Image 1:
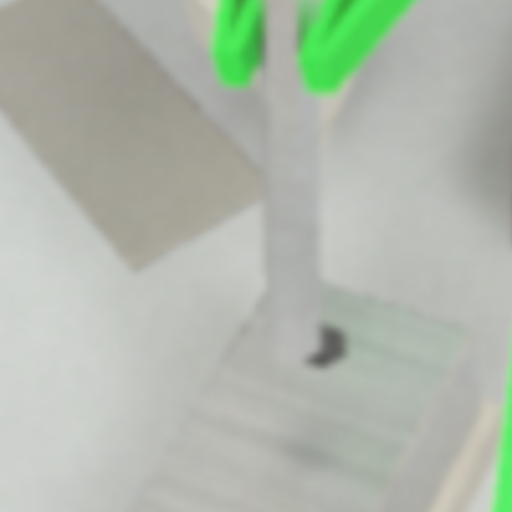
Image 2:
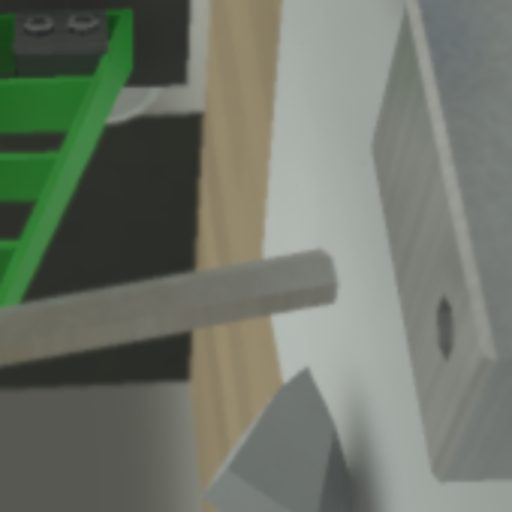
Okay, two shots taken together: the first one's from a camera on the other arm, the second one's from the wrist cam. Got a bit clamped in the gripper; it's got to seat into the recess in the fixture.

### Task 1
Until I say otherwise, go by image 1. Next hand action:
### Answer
Tilt the bit's back end 5 degrees to the left and 8 degrees nearer to the camera, pivoting on its tip. Turn it 13 degrees clockwise, as seen from its back end. Move the bit 3 mm to the right and 8 mm further from the camera. Then guide it straight in.
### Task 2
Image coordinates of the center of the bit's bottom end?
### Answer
(294, 346)
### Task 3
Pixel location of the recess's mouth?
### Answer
(320, 345)
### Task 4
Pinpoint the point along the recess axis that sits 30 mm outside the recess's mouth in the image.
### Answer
(300, 176)
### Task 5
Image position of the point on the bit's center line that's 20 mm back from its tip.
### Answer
(291, 211)
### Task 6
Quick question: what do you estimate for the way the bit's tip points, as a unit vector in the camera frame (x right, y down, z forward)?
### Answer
[-0.10, 0.75, 0.65]
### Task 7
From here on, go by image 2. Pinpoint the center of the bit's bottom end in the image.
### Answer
(331, 275)
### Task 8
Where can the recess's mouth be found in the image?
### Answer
(445, 327)
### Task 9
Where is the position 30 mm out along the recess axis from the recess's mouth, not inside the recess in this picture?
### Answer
(153, 342)
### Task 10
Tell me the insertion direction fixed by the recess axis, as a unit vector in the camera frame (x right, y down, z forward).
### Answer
[1.00, -0.05, -0.07]
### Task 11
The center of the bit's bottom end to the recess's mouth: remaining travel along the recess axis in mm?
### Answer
10 mm
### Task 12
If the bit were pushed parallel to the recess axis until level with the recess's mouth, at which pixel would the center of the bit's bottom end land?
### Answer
(429, 270)
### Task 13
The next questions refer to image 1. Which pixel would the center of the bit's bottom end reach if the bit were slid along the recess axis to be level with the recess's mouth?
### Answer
(301, 400)
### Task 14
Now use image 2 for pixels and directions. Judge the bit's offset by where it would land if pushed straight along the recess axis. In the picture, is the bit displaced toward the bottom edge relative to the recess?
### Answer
No
